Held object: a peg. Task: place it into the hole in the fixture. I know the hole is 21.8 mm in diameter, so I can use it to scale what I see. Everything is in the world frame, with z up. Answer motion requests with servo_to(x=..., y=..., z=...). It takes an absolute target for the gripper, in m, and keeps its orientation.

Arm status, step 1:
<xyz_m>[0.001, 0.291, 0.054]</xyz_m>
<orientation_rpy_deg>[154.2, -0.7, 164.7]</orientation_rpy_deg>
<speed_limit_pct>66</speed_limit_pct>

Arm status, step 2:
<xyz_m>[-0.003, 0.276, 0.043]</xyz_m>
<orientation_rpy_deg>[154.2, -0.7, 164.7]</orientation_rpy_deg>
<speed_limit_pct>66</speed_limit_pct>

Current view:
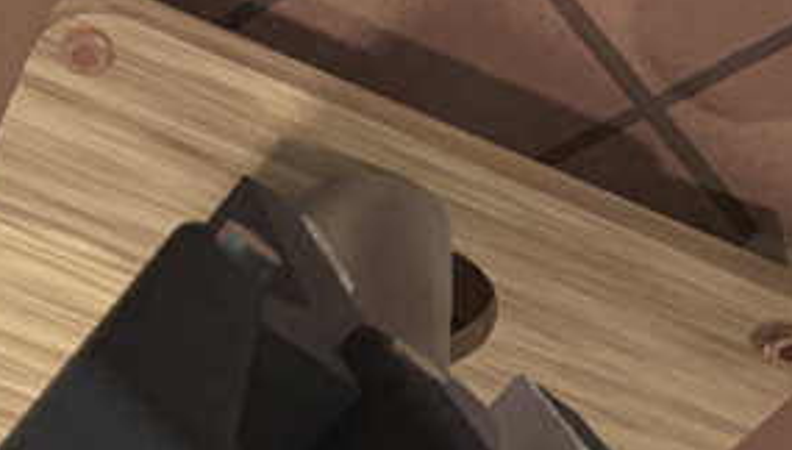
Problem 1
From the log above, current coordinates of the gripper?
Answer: [-0.003, 0.276, 0.043]
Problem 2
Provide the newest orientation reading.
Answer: [154.2, -0.7, 164.7]
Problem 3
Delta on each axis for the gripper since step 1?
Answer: [-0.004, -0.015, -0.011]
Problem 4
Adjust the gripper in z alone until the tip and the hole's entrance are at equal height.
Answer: servo_to(x=-0.003, y=0.276, z=0.042)
